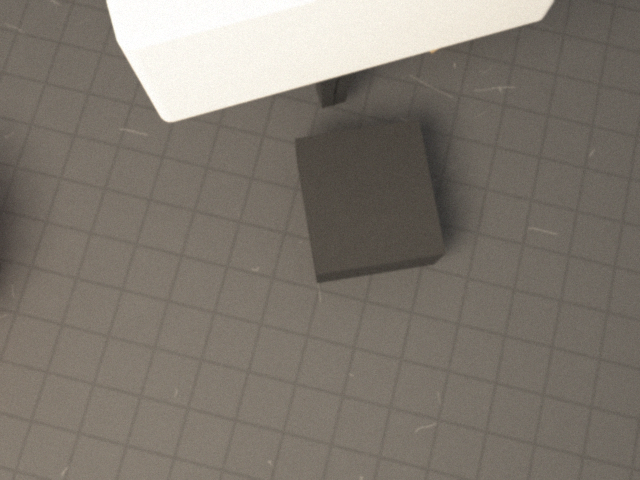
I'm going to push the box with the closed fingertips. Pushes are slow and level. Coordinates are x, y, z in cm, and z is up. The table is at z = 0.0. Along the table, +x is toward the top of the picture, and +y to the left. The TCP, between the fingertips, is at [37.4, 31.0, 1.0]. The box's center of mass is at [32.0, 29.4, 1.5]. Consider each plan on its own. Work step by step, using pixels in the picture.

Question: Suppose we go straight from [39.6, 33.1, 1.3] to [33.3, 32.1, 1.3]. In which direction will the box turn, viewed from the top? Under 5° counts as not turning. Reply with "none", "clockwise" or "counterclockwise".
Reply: Center of mass: [366, 203]
Path: [286, 52] to [307, 176]
Looking along the push, its line passes 2.5 cm right of the center of mass.
Pushing on the right turns it counterclockwise.
Answer: counterclockwise

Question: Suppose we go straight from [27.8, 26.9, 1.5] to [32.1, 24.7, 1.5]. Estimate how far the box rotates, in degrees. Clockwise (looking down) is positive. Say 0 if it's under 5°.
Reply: Center of mass: [366, 203]
Path: [421, 294] to [467, 202]
Looking along the push, its line passes 4.1 cm right of the center of mass.
Pushing on the right turns it counterclockwise.
Answer: -34

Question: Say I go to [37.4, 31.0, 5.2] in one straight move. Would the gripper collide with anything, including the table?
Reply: Path of the gripper's tip: [330, 97] to [333, 58]
Height above the table: 1.0 cm to 5.2 cm
Nothing is in the way.
Answer: No.

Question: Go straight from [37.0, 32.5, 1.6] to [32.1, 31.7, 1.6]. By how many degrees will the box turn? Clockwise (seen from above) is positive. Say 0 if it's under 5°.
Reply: Center of mass: [366, 203]
Path: [298, 100] to [315, 200]
Looking along the push, its line passes 2.3 cm right of the center of mass.
Pushing on the right turns it counterclockwise.
Answer: -29

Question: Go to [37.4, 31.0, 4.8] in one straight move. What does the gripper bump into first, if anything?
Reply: Path of the gripper's tip: [330, 97] to [333, 63]
Height above the table: 1.0 cm to 4.8 cm
Nothing is in the way.
Answer: Nothing

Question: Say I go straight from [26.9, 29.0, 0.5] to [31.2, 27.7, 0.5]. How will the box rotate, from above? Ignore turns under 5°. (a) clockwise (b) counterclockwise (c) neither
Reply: Center of mass: [366, 203]
Path: [374, 315] to [400, 225]
Looking along the push, its line passes 1.8 cm right of the center of mass.
Pushing on the right turns it counterclockwise.
Answer: b

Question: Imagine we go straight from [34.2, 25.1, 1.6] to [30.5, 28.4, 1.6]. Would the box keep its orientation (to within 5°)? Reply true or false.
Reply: Center of mass: [366, 203]
Path: [457, 158] to [387, 234]
Looking along the push, its line passes 1.7 cm left of the center of mass.
Pushing on the left turns it clockwise.
Answer: false

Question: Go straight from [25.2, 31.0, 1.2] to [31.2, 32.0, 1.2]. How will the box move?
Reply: Center of mass: [366, 203]
Path: [331, 351] to [309, 222]
Looking along the push, its line passes 2.7 cm left of the center of mass.
Pushing on the left turns it clockwise.
Answer: It slides, and turns clockwise by about 30° (seen from above).
